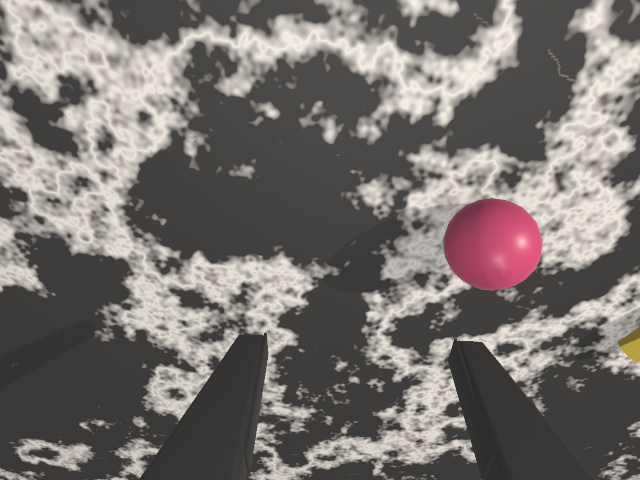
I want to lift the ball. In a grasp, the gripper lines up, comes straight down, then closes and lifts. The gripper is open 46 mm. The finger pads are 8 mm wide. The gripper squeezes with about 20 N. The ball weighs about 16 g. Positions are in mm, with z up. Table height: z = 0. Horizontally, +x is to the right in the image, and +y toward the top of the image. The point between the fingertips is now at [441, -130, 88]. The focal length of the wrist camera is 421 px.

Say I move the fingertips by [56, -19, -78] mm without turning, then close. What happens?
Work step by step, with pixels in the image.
Open fingertips: [424, 235] and [531, 238]
Their height above the table: 10 mm
Way in: clear.
The fingers overlap it by 27 mm from their tips.
Width at the pads: 36 mm
Once gripped, the pads press on it head-on.
Weight: about 16 g
Center of mass: [490, 244], 2 mm horizontally from the middle of where it's gripped
The pads can hold that.
Answer: It's held firmly, and lifts cleanly.
